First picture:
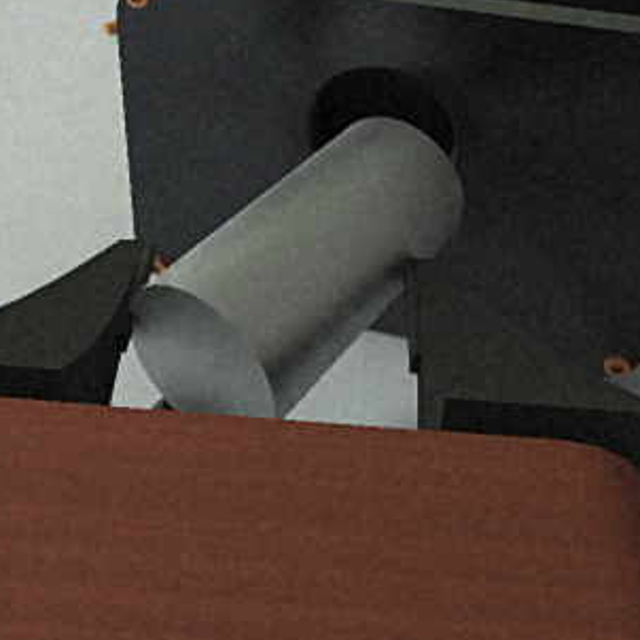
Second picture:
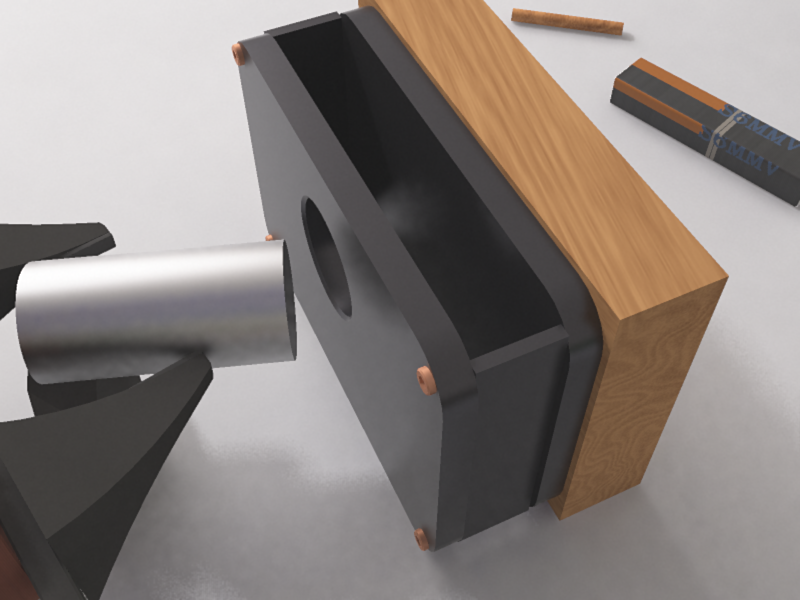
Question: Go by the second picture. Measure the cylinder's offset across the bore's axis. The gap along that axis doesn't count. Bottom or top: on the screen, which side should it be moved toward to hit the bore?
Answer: top
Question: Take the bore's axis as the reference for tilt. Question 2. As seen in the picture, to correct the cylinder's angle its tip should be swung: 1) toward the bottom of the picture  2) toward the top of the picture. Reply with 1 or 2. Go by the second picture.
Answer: 2
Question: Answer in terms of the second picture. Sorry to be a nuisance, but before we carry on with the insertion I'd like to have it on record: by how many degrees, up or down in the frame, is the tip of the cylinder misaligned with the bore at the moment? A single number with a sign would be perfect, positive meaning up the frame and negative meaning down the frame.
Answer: -14°
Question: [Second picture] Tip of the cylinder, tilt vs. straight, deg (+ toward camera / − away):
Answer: 13°
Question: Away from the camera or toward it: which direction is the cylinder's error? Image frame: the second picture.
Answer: Toward the camera.
